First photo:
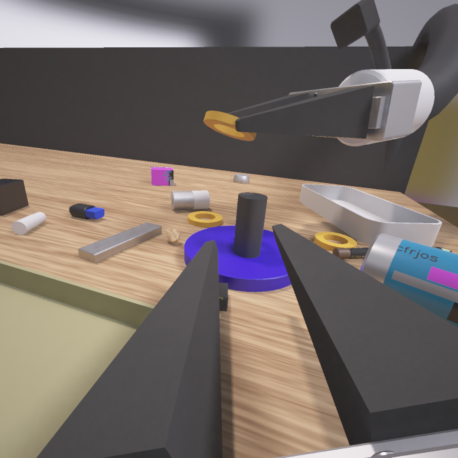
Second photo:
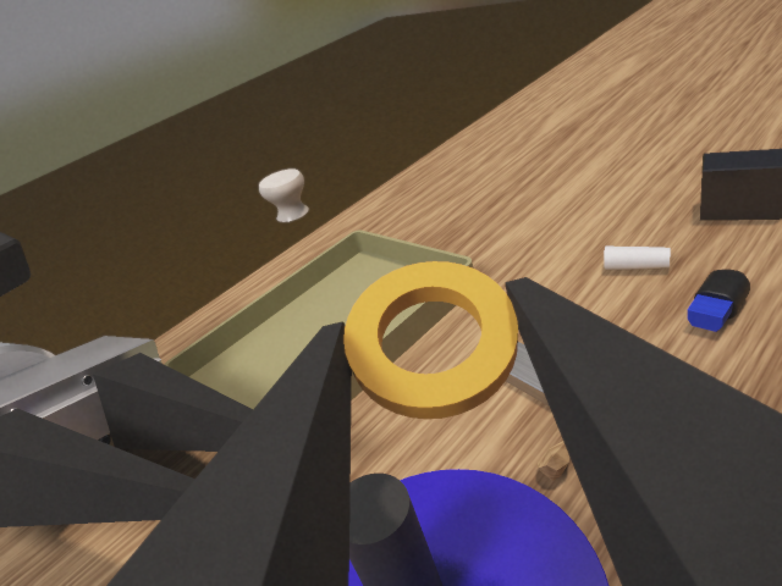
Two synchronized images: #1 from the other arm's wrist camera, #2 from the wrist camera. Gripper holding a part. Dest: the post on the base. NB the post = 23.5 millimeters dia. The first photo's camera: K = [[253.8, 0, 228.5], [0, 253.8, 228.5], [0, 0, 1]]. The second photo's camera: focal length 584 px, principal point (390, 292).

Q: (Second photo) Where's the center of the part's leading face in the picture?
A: (431, 342)
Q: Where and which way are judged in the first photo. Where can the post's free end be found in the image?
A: (252, 195)
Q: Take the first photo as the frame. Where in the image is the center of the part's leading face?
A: (229, 130)
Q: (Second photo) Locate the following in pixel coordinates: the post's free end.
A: (369, 506)
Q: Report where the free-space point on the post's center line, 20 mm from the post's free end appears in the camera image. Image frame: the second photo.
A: (350, 461)
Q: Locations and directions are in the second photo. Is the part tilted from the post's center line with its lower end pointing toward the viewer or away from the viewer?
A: away
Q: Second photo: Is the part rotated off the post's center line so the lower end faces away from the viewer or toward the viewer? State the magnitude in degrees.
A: 19° away
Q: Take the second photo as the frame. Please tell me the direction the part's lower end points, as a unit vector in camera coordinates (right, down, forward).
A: [0.16, 0.61, 0.78]
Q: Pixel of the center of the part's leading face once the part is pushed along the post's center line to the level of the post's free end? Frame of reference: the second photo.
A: (464, 460)
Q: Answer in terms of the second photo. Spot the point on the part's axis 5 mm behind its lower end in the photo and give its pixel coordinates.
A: (429, 331)
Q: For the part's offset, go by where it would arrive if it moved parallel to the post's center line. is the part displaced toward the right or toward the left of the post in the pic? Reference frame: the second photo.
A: toward the right
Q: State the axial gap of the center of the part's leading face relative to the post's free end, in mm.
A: 46.4
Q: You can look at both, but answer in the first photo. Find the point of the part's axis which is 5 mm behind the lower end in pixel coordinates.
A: (231, 124)
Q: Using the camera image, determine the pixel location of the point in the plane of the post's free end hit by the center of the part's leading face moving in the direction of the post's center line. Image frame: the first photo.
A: (225, 188)
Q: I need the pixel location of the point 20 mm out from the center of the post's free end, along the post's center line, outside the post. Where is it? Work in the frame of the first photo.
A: (255, 170)
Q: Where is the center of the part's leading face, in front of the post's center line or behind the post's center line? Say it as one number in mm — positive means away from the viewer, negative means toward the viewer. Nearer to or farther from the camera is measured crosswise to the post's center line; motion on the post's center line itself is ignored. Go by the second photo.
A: 3.7
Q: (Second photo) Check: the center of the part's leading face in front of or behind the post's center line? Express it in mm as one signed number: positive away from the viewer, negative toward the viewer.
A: 3.7
